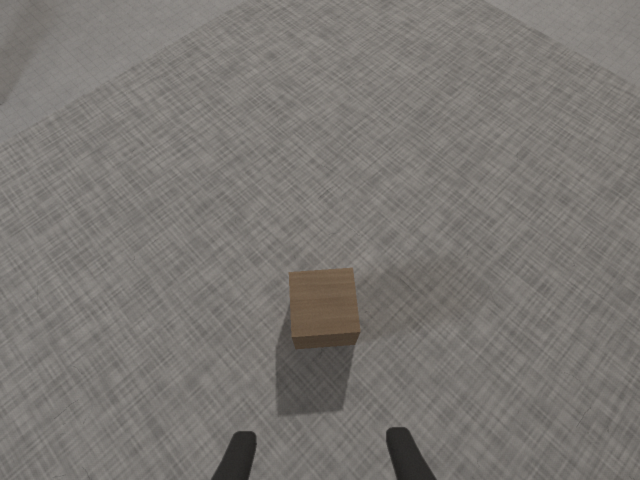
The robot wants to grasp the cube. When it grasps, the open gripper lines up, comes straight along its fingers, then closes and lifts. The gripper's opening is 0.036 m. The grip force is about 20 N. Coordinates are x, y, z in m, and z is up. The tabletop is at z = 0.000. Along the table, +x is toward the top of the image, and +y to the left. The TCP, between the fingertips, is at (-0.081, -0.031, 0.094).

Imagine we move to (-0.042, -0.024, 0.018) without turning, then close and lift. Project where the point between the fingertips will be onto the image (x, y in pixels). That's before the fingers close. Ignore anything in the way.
(307, 346)

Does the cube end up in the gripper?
No

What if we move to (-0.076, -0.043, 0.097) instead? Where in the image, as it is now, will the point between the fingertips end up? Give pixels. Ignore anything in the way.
(365, 421)

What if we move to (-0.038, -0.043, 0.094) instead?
(359, 292)

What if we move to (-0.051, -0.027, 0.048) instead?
(312, 355)

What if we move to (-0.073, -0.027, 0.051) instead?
(312, 412)

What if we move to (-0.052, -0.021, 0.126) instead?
(280, 305)

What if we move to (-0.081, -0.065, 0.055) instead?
(414, 435)

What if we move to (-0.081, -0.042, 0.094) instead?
(360, 438)
